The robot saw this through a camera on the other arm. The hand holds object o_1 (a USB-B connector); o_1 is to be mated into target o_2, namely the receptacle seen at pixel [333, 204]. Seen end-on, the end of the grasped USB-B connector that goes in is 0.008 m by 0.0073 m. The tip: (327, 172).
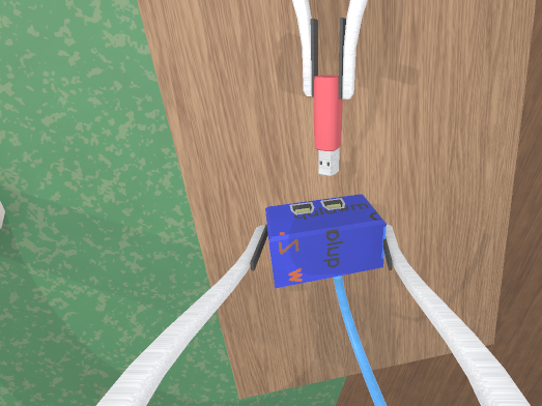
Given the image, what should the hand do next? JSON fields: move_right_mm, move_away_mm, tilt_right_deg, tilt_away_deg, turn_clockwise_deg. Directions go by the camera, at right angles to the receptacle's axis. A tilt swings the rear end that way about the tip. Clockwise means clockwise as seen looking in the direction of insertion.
{"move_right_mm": 2.3, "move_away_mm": -7.2, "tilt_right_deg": -2, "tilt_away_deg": 1, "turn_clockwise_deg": -37}
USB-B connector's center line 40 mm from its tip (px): (328, 78)
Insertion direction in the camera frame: [0.02, 0.91, 0.42]
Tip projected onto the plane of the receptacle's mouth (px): (328, 197)
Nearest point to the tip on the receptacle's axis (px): (333, 178)
